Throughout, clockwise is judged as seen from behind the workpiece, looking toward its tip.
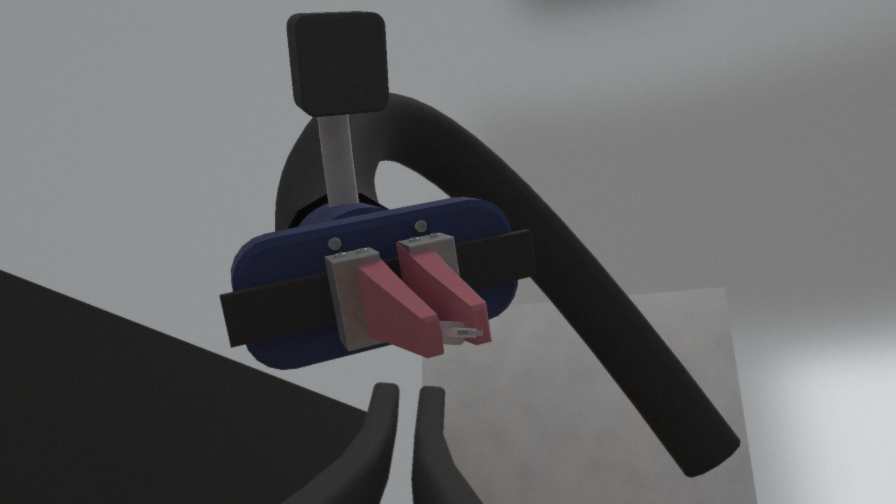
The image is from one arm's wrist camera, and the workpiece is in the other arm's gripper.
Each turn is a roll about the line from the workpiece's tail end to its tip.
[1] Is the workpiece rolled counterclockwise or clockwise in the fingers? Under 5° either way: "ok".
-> counterclockwise
